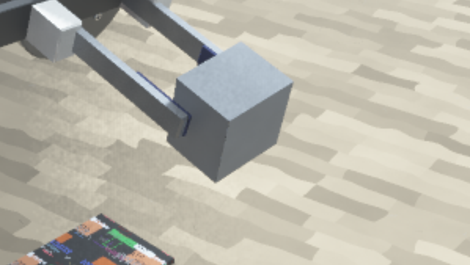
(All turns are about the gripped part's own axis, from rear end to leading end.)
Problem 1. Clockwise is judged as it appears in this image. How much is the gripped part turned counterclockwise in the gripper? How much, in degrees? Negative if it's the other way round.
10

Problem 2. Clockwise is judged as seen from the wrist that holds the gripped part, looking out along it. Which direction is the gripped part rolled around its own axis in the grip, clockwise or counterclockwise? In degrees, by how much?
clockwise, 10°

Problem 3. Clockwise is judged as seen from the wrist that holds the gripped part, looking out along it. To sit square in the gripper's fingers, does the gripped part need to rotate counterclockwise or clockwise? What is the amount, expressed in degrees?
counterclockwise, 10°

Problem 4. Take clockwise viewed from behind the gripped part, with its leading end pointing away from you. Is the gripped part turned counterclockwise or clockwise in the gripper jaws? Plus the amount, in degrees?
clockwise, 10°

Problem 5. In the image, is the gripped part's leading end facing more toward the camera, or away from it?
toward
